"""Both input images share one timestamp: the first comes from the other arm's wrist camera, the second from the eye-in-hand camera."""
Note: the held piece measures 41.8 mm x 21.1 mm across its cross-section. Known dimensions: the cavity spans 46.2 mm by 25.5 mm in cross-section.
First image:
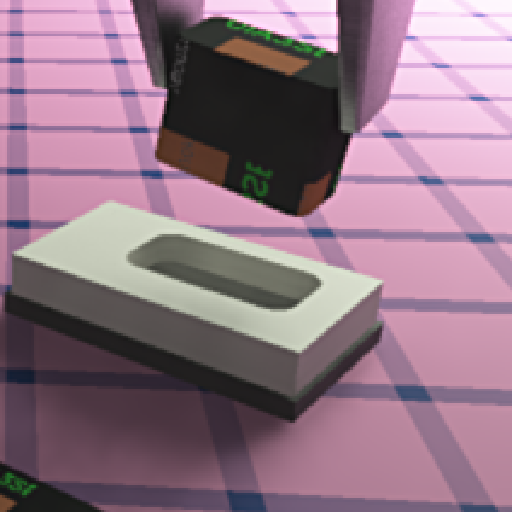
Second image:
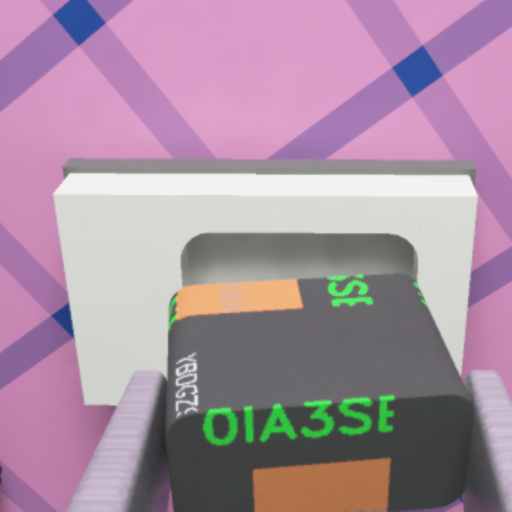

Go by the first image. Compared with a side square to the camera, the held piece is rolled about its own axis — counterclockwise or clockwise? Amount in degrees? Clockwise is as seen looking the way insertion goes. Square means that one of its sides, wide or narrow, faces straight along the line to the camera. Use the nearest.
22° clockwise

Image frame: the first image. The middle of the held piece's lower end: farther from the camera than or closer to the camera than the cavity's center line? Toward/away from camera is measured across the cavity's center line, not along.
farther

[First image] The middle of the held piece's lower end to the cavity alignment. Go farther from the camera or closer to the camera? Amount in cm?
0.4 cm closer

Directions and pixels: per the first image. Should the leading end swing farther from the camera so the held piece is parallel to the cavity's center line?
no

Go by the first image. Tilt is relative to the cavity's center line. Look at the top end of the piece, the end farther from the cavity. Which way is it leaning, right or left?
Right

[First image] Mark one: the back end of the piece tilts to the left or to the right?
right

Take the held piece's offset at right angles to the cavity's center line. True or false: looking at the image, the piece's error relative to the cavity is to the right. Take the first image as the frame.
True

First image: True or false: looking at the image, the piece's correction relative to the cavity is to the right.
False
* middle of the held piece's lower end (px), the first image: [242, 174]
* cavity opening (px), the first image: [221, 269]
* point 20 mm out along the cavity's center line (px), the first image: [229, 197]
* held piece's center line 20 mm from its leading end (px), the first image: [260, 102]
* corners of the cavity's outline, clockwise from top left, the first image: [116, 260], [166, 229], [330, 279], [284, 315]
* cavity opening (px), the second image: [299, 292]
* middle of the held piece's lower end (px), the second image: [296, 332]
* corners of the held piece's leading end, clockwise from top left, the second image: [166, 286], [420, 271], [412, 374], [177, 391]
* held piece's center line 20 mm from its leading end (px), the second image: [310, 403]
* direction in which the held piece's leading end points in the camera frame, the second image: [-0.13, -0.52, 0.84]
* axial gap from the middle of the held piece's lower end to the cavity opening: 2.5 cm
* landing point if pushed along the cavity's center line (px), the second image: [300, 270]
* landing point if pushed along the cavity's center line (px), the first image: [231, 263]
